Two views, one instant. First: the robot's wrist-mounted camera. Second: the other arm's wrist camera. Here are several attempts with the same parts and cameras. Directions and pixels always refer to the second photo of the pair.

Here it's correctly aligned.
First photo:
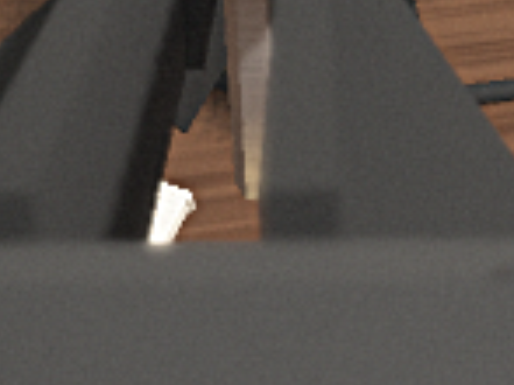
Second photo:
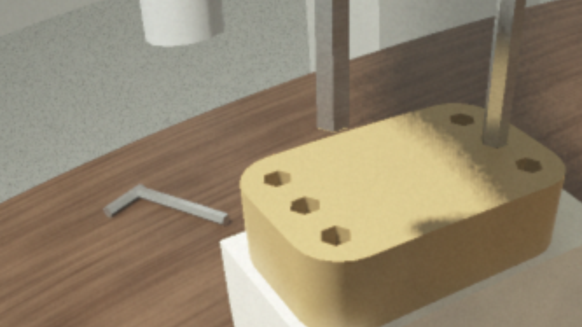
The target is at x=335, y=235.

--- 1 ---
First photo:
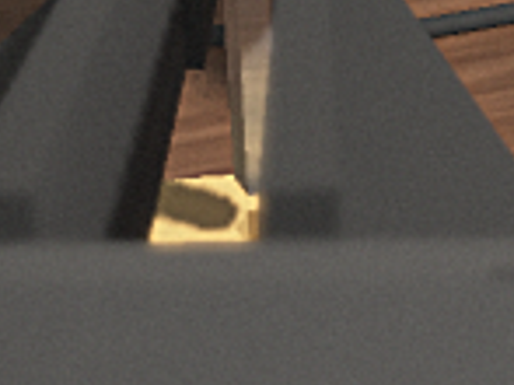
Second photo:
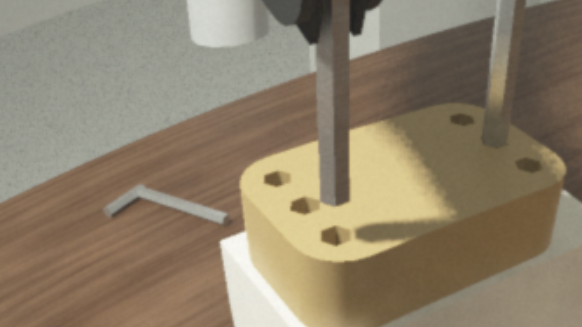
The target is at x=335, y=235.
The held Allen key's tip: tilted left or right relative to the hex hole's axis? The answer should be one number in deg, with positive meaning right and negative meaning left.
0.0

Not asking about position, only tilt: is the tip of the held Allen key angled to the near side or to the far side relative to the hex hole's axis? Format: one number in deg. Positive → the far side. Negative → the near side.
-0.1

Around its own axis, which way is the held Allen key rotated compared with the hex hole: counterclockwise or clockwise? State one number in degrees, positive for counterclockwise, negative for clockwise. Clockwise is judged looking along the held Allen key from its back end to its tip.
0.0

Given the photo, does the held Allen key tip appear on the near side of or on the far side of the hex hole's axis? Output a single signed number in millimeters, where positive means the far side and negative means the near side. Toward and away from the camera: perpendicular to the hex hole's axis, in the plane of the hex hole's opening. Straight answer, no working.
0

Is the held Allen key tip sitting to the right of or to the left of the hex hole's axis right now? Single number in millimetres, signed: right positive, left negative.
0

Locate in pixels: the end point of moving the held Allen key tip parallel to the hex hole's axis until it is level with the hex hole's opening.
x=336, y=235

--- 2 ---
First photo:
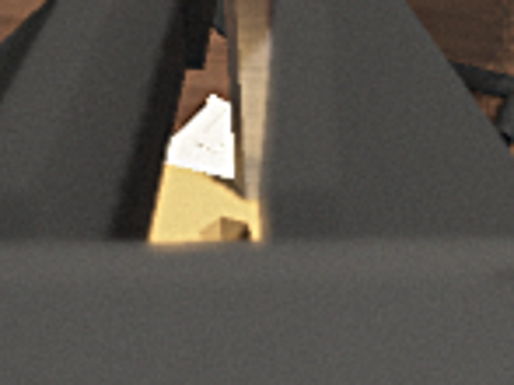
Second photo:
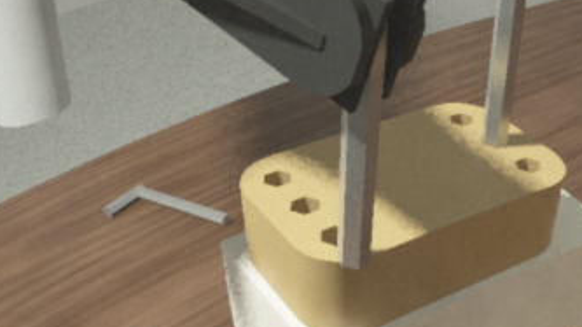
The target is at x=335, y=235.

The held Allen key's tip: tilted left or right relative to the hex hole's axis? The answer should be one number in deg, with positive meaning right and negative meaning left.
-2.5

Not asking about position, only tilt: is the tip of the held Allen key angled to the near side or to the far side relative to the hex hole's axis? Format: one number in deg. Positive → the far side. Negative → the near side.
-1.7

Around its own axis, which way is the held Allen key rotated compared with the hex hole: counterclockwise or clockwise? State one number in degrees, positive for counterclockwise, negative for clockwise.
15.2

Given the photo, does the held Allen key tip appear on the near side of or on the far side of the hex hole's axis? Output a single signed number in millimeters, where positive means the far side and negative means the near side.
-9

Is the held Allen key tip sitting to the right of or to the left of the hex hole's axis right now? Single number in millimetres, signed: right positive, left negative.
4

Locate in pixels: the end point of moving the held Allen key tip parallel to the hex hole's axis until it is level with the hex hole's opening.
x=353, y=262

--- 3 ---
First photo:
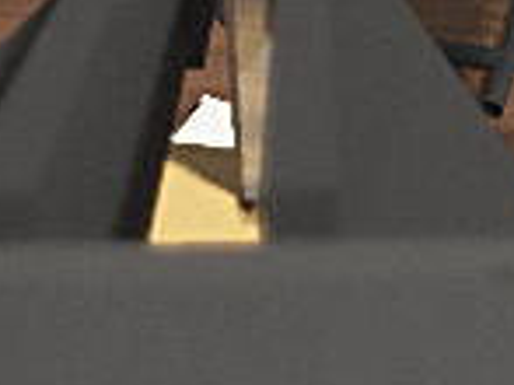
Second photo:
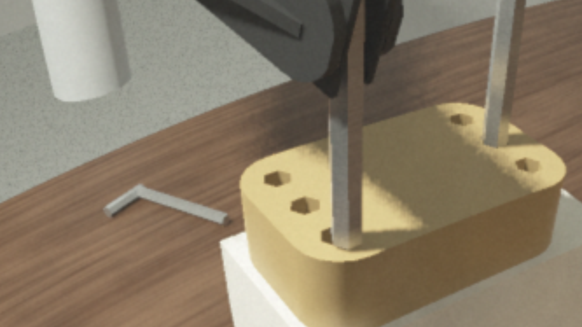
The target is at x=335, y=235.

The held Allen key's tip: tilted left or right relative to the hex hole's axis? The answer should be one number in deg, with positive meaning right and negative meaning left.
0.0

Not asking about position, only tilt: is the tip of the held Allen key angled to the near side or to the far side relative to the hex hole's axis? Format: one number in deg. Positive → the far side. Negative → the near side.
0.0

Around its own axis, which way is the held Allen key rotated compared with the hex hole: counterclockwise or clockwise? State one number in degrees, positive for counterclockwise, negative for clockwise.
4.8

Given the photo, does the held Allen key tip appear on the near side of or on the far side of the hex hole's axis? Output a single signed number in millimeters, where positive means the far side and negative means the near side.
-3

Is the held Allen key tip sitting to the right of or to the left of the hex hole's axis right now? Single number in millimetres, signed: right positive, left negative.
2

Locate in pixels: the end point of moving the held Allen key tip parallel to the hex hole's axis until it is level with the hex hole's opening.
x=346, y=242

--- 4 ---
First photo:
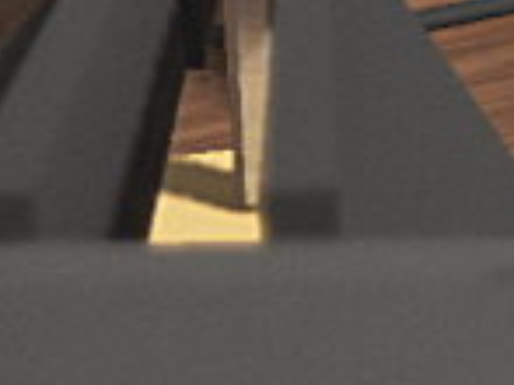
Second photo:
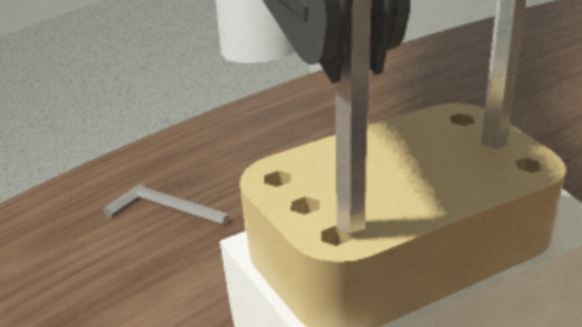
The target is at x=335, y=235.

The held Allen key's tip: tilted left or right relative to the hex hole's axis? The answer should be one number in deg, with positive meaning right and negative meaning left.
-0.6

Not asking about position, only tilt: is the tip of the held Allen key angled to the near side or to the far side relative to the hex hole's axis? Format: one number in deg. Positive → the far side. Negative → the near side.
1.2

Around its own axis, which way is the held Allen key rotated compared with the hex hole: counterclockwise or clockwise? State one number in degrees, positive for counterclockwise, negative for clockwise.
-6.8

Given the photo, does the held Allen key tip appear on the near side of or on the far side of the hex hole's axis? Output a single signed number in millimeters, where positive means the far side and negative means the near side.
2

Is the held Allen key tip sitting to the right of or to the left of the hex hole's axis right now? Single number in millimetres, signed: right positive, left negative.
3

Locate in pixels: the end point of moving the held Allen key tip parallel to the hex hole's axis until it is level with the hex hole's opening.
x=351, y=231

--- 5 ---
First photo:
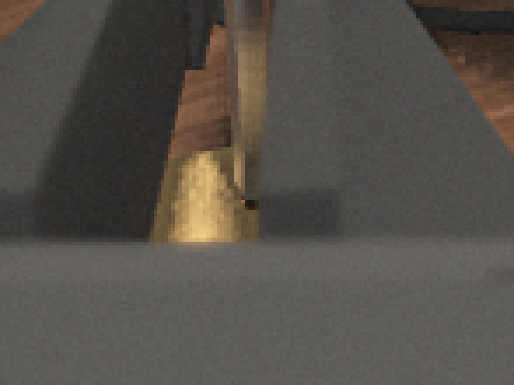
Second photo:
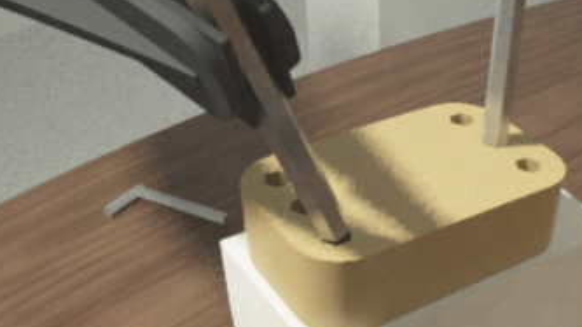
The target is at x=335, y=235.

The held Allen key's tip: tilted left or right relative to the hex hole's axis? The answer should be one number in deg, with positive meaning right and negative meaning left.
18.4

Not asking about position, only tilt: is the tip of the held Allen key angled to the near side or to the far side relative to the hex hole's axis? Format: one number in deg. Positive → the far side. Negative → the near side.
11.6

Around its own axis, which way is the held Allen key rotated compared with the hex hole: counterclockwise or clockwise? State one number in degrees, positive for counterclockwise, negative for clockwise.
3.2

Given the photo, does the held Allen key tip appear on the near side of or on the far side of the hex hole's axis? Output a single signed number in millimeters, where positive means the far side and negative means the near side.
0

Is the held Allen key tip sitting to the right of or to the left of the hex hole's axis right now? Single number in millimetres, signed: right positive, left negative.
0

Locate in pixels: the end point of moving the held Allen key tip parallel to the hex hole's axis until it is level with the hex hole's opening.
x=335, y=235
